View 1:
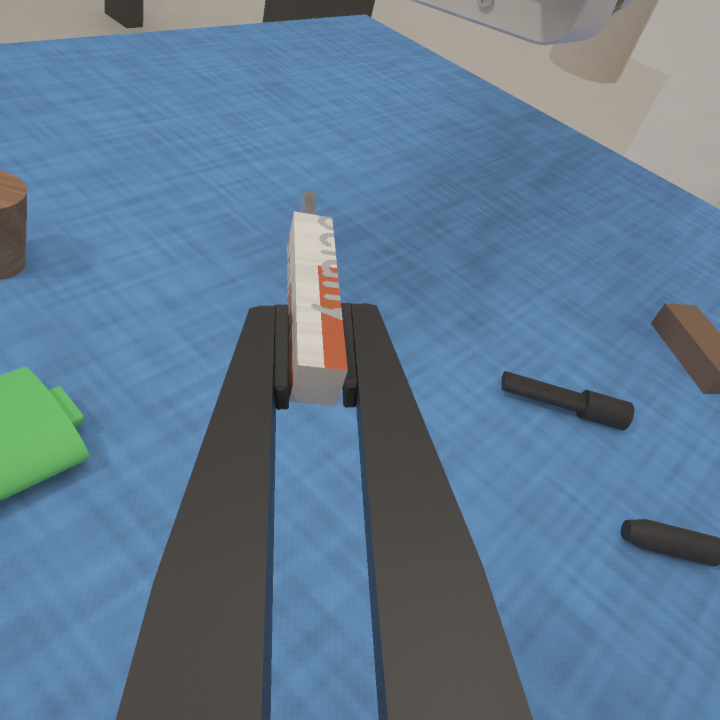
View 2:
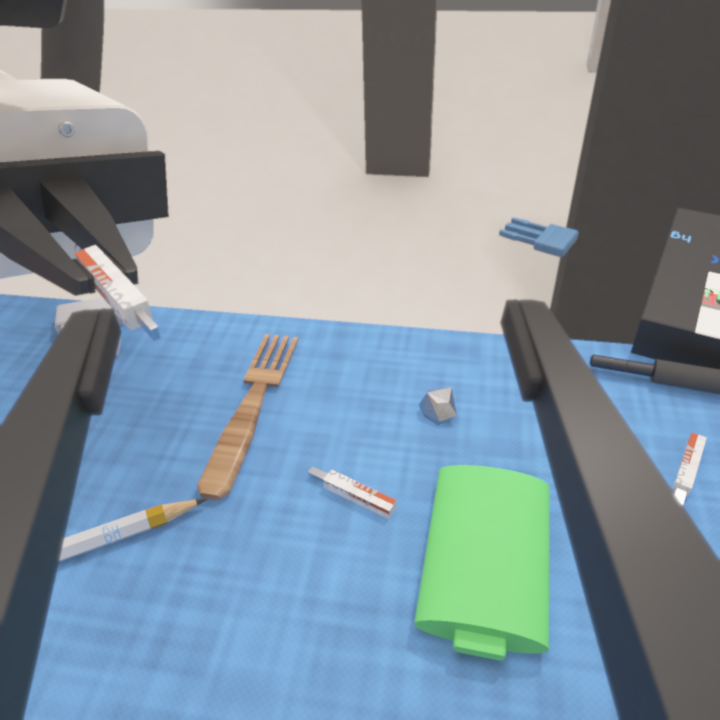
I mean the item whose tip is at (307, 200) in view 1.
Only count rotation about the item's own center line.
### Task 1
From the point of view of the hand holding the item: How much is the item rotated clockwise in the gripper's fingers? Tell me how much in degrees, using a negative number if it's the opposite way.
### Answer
+12
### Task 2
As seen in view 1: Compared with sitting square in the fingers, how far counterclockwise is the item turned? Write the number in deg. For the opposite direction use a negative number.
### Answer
-12
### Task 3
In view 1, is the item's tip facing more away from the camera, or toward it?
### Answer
Away
